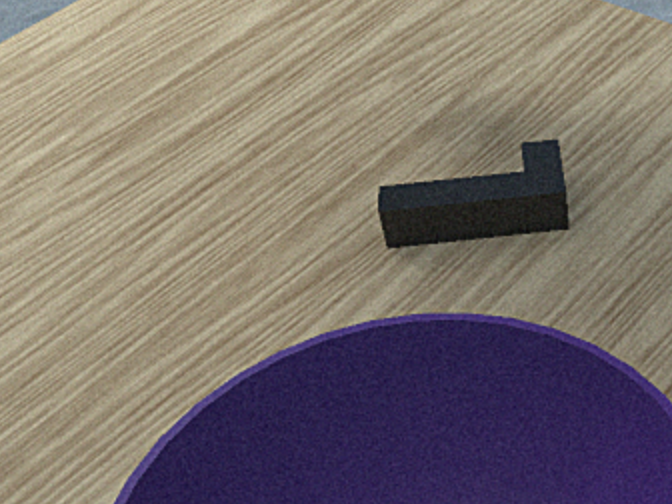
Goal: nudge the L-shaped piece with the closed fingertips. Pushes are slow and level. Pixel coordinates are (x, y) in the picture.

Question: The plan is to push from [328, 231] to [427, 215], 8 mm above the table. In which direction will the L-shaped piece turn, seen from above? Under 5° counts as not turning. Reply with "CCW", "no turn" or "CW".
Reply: no turn

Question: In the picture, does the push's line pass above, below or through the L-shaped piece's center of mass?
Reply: Through it

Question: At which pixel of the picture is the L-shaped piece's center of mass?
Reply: [489, 200]
